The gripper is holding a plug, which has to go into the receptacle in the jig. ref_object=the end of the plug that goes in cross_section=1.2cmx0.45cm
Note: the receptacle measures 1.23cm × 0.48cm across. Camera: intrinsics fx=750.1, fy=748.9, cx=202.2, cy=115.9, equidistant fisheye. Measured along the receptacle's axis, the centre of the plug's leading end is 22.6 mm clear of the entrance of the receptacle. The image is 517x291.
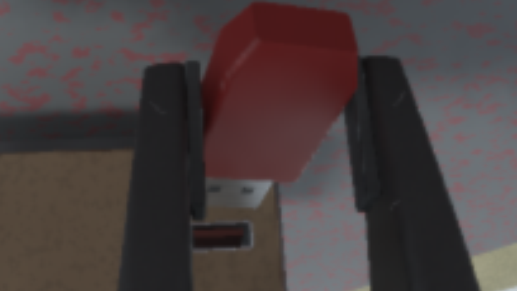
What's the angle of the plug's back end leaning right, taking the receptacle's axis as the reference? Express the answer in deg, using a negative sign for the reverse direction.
12

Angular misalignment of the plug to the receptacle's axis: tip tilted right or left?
Left

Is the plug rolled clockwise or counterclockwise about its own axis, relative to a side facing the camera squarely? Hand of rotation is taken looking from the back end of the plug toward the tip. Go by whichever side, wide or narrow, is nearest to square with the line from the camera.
Counterclockwise

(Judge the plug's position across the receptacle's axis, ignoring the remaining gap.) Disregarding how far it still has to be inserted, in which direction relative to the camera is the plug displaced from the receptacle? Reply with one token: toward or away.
away

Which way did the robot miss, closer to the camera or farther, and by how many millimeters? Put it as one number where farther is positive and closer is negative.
+1 mm

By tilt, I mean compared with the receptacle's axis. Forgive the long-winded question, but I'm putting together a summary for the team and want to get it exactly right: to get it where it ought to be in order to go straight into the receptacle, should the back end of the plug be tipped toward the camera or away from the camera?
Toward

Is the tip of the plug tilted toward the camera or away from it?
toward

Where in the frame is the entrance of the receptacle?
(218, 236)

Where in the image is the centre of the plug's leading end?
(220, 195)

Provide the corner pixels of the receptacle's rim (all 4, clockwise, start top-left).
(185, 225), (249, 222), (251, 246), (186, 249)

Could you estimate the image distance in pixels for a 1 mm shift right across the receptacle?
5.2

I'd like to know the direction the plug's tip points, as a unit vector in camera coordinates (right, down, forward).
[-0.23, 0.57, 0.79]

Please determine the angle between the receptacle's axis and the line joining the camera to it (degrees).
15 deg

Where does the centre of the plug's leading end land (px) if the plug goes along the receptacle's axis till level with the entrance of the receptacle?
(218, 231)

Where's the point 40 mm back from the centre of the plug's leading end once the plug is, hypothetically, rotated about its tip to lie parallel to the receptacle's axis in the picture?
(229, 85)

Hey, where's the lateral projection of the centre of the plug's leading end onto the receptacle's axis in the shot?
(221, 200)
